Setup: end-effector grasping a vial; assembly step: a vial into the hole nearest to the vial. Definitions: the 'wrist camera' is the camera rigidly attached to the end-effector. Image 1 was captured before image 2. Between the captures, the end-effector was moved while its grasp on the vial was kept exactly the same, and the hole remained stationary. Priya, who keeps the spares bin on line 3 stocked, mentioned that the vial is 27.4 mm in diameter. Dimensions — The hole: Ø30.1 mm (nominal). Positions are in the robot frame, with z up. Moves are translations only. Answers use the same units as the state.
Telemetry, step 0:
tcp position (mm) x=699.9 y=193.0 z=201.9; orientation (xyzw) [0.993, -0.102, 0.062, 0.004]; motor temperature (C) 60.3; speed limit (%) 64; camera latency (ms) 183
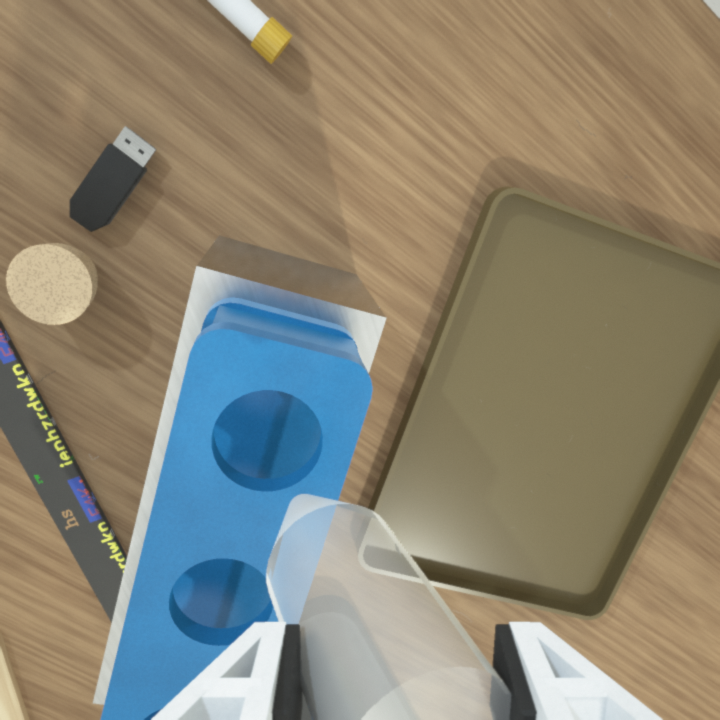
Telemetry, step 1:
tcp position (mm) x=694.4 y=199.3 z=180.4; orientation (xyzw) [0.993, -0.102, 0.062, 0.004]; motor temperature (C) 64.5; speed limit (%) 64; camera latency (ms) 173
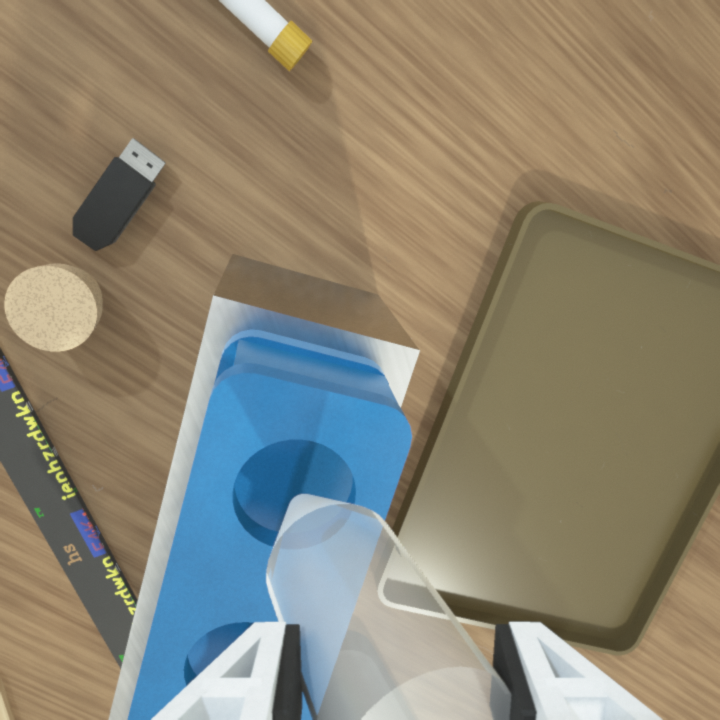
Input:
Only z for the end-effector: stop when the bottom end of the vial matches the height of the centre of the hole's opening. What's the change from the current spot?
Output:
x=0.0 y=0.0 z=-5.5
